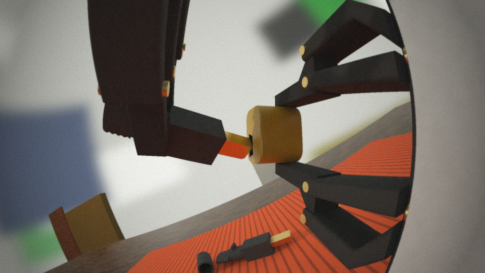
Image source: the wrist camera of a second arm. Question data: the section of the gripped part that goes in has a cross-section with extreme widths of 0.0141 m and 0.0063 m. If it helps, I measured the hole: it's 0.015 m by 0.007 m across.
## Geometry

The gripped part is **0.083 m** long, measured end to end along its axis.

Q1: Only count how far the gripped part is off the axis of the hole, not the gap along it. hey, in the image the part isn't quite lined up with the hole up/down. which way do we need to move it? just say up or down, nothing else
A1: up

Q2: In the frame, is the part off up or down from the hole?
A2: down

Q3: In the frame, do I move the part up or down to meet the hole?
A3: up

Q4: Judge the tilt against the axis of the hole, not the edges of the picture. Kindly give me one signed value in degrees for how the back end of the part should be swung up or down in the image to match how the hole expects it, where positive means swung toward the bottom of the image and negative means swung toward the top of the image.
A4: +13°

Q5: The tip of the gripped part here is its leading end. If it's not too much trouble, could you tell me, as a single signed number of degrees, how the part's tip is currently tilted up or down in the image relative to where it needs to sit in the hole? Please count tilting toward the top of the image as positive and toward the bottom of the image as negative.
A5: -13°

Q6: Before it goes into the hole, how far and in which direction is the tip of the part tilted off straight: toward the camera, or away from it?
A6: 14° away from the camera

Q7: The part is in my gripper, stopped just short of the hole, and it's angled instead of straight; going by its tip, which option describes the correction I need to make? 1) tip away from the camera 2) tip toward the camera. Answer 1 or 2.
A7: 2

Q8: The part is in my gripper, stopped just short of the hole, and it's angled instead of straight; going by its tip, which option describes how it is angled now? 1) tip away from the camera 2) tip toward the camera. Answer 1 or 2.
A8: 1

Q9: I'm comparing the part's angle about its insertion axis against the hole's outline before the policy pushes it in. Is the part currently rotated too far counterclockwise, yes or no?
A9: No.

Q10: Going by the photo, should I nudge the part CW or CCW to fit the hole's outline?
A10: Nudge it 43° CCW.
